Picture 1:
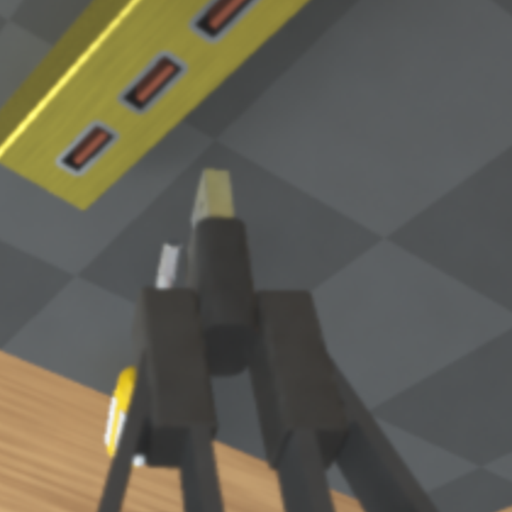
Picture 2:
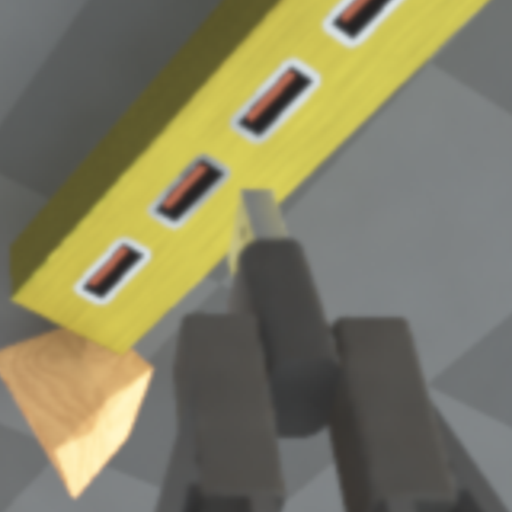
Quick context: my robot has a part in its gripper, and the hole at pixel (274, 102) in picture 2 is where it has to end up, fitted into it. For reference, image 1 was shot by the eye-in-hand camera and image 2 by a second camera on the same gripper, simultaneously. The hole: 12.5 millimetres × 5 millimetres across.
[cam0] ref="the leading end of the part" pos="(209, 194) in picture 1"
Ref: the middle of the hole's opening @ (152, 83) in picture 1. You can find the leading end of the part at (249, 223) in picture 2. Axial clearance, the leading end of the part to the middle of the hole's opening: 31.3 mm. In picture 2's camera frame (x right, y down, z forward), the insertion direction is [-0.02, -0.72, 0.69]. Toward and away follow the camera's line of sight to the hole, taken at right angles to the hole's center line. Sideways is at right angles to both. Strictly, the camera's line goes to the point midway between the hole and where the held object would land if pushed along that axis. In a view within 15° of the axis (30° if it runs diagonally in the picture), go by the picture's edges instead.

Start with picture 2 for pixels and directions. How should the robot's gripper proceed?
Roll the part 34° clockwise, as seen from its rear end. Move the part 8.3 mm right and 3.7 mm away from the camera. Then guide it straight in.
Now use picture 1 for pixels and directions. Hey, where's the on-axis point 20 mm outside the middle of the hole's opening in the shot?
(156, 149)
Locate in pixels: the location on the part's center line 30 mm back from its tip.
(222, 326)
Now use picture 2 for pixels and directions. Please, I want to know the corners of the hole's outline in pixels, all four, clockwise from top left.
(291, 64), (314, 80), (259, 138), (235, 123)
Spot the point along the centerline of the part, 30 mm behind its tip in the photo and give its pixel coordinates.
(291, 370)
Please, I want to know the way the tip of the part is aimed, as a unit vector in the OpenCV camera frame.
[-0.03, -0.71, 0.70]
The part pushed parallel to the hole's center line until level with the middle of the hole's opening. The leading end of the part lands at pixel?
(217, 100)
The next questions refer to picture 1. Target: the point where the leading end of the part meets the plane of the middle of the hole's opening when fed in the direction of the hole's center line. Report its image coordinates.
(197, 86)
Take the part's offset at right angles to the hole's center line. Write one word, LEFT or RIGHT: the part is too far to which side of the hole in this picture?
RIGHT
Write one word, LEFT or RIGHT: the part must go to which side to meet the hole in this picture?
LEFT
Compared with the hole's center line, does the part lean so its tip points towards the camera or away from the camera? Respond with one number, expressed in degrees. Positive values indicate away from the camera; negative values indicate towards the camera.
-1
